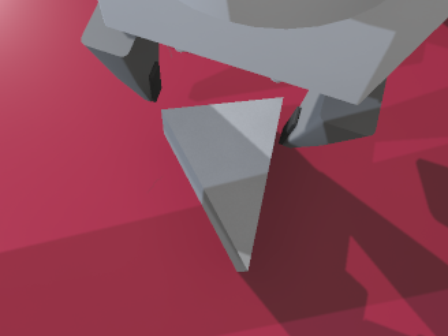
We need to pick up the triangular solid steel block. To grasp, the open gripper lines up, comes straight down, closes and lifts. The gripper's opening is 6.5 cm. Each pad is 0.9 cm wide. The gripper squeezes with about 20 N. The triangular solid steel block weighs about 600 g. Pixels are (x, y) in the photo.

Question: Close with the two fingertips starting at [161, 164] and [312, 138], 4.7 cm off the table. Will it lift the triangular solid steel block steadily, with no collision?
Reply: No.
